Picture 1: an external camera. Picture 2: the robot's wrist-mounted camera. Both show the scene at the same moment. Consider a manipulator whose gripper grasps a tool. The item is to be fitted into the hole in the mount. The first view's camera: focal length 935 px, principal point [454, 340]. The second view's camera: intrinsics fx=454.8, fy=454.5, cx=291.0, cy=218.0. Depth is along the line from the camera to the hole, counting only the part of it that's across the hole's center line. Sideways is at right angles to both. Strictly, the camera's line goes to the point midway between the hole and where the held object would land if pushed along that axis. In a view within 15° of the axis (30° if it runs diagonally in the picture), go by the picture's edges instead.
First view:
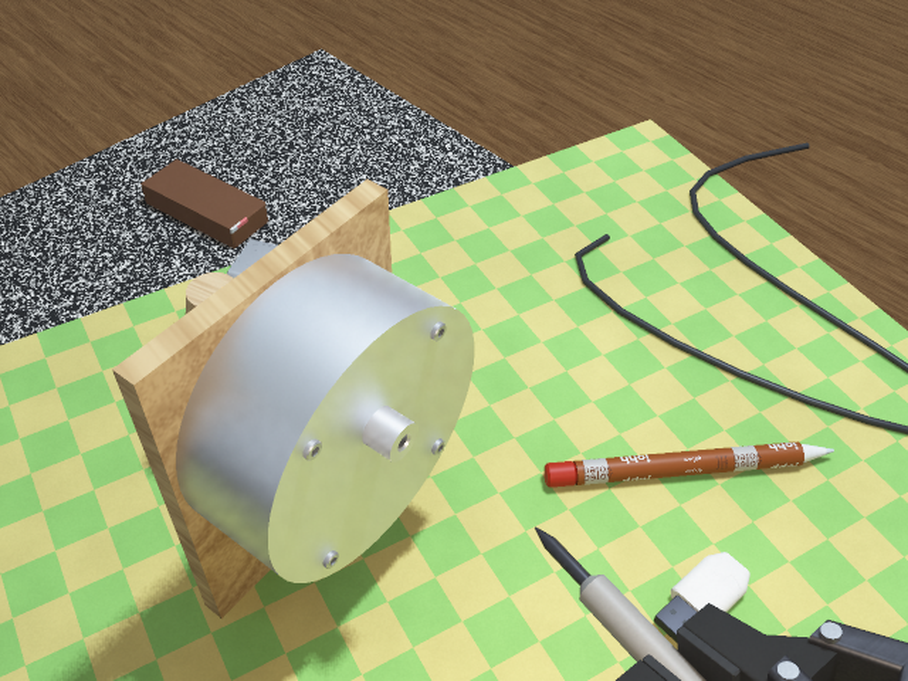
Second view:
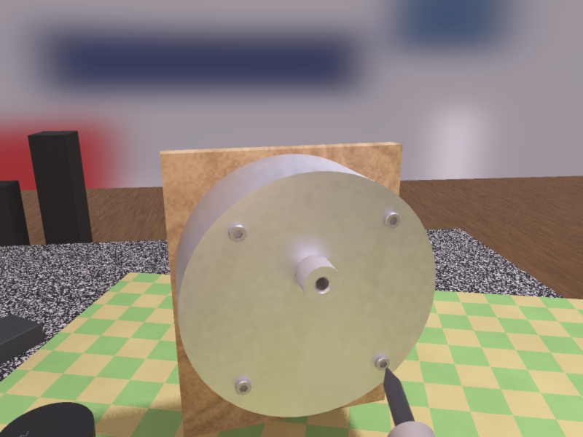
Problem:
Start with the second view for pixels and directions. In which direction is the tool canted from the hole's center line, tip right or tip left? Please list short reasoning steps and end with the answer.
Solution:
Tip at [386, 368]
10 mm back along its center line: [396, 397]
If it were straight, that would be at [408, 396]
The difference has a component of 10.2 px left
At about 4.8 px/mm, that's 10.2 / 4.8 = 2.1 mm
Its tail end leans asin(2.1 / 10) = 12° that way, so its tip points right
Answer: right
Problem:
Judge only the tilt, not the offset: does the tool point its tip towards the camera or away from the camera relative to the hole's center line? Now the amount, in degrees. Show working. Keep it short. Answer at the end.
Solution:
Tip at [386, 368]
10 mm back along its center line: [396, 397]
If it were straight, that would be at [408, 396]
The difference has a component of 5.4 px towards the camera
At about 3.58 px/mm, that's 5.4 / 3.58 = 1.5 mm
Its tail end leans asin(1.5 / 10) = 9° that way, so its tip points away from the camera
Answer: away, 9°
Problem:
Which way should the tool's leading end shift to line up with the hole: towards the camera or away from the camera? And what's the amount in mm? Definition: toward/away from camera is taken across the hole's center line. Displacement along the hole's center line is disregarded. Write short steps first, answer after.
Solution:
The second view: tip at [386, 368], hole at [323, 284]
The first view: tip at [535, 527], hole at [404, 442]
Let g be the gap along the axis, d the offset away from the second view's camera, and s the offset to the right in the second view
s ≈ -0.2 mm
In the second view it looks 23.8 mm out along the axis: 0.52 g + 0.85 d = 23.8
In the first view it looks 41.3 mm out along the axis: 0.92 g + 0.39 d - 0.04 s = 41.3
Solving: g = 44.6 mm, d = 0.7 mm
Answer: towards, 0.7 mm
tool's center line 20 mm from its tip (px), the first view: [587, 582]
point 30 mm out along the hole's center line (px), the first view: [490, 497]
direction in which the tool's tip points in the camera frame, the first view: [-0.61, -0.59, 0.53]
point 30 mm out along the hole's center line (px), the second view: [360, 333]
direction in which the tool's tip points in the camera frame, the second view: [0.00, -0.29, 0.96]
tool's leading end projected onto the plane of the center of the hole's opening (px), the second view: [323, 286]
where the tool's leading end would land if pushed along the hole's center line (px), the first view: [404, 443]
